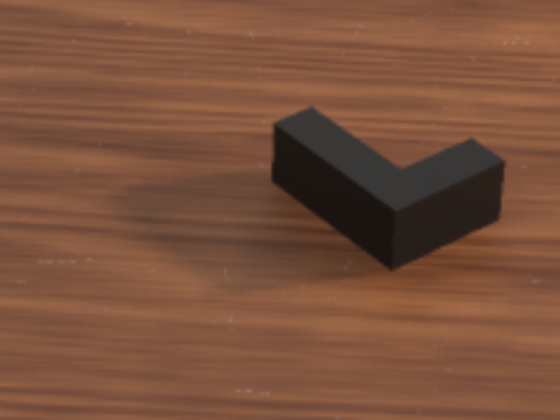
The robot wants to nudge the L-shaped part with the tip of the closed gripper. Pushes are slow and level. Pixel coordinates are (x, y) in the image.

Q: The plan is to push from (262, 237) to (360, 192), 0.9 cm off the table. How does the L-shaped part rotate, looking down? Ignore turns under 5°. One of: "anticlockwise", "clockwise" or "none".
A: clockwise
